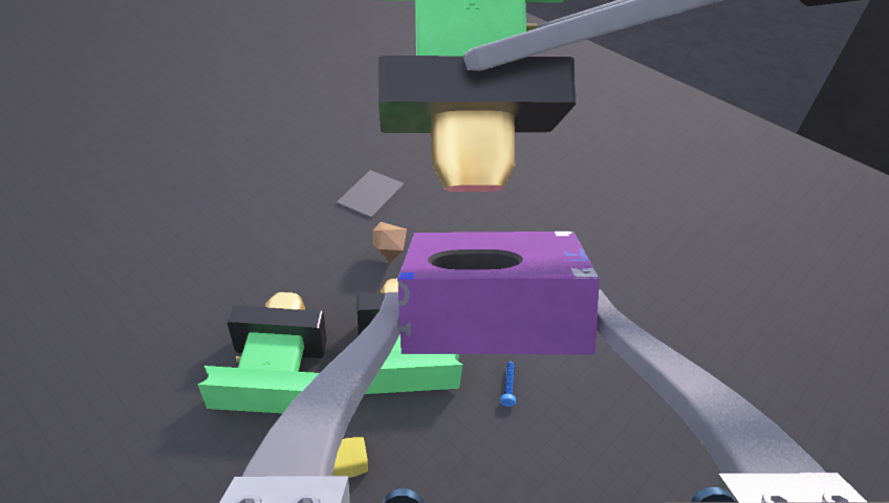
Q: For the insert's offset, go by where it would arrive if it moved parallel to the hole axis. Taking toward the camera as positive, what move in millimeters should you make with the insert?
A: -8.8 mm

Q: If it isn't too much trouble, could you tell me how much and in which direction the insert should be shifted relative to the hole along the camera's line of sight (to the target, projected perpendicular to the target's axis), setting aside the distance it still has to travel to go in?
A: 8.8 mm away from the camera

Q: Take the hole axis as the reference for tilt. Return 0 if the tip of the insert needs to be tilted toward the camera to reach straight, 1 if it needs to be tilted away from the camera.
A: 1

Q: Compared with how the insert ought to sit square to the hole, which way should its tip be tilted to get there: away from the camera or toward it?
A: Away from the camera

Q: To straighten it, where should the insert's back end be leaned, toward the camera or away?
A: It should be leaned toward the camera.
